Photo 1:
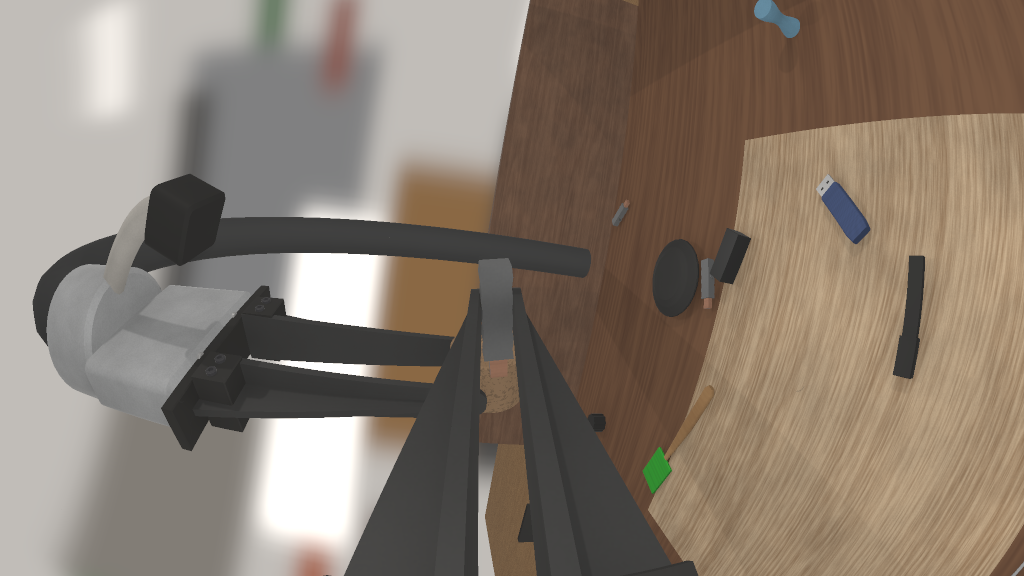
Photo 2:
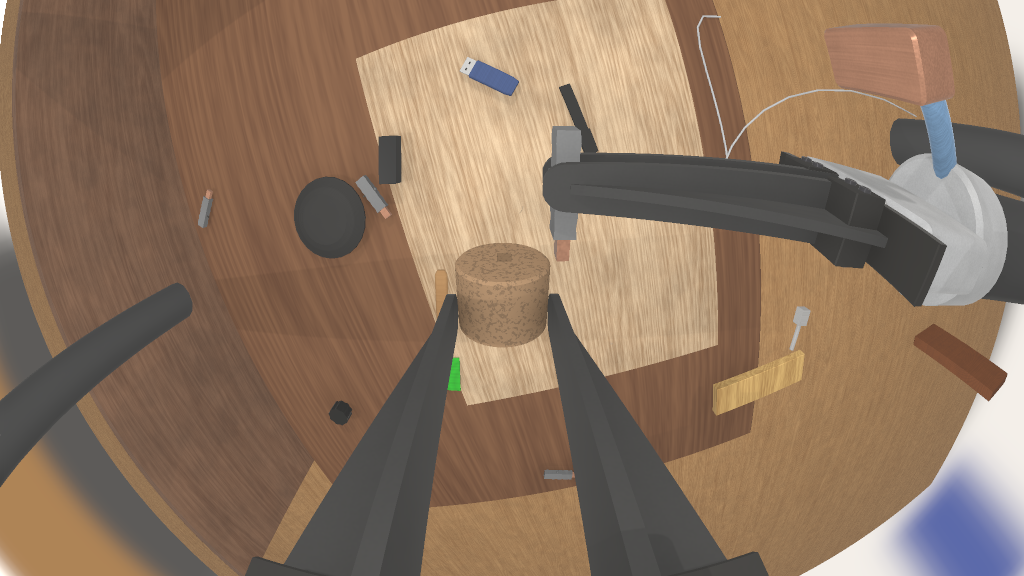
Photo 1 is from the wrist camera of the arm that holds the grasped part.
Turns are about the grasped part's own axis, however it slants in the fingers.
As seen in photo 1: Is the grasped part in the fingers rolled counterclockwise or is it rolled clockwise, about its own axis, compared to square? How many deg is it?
Counterclockwise, 6.2°
